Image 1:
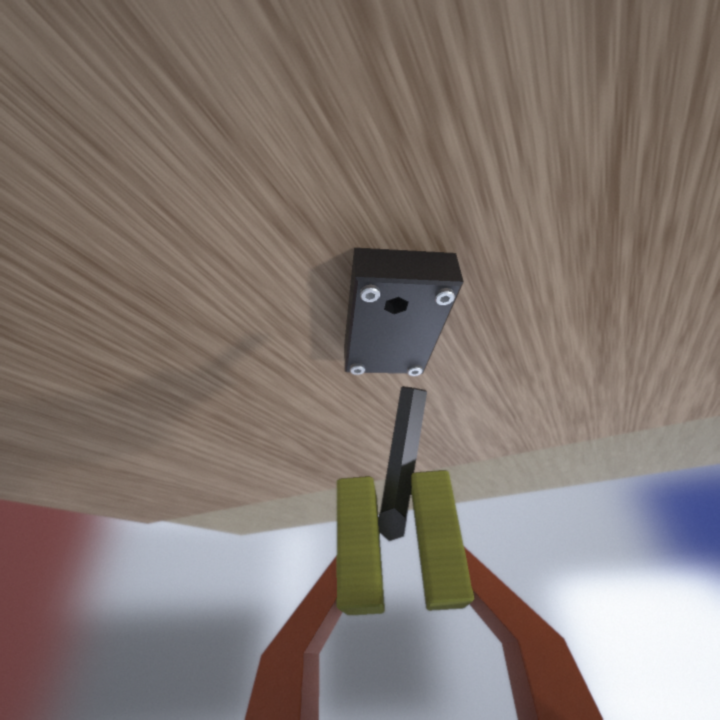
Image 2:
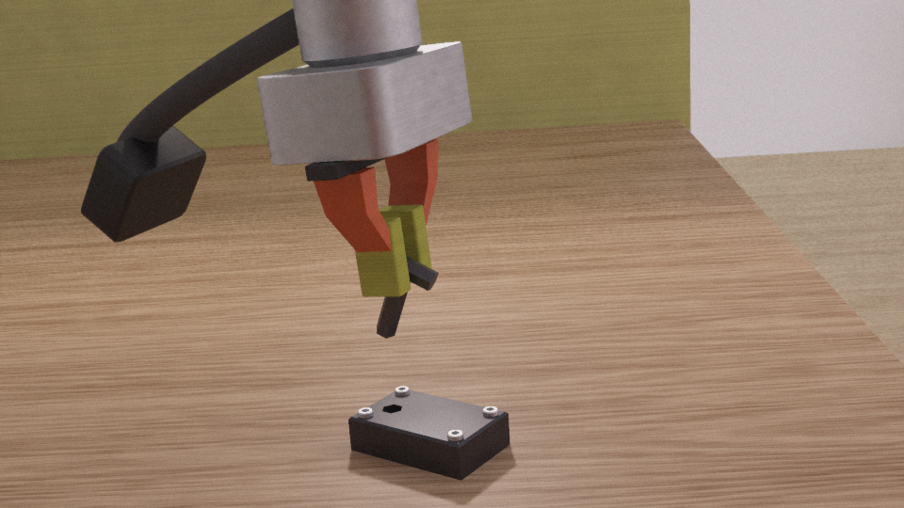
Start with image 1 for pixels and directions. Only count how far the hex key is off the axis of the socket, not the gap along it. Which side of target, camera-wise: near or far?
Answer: Near.

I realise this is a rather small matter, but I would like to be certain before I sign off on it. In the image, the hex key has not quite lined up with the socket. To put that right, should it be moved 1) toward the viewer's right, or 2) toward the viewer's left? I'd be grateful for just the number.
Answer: 2

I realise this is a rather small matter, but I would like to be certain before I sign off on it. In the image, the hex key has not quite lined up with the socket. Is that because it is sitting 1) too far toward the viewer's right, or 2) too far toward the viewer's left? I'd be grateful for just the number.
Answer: 1

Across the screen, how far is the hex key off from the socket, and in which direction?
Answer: 2.5 mm to the right

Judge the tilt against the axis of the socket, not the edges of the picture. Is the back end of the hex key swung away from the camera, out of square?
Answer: Yes

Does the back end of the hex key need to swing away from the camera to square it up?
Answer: No

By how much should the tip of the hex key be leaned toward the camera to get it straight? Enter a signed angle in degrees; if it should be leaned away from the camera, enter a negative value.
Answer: -25°

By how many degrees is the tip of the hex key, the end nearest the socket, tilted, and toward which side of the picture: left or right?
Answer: 16° to the right

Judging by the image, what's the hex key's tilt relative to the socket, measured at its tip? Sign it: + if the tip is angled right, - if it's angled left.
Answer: 16°

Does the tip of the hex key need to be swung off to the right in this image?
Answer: No.
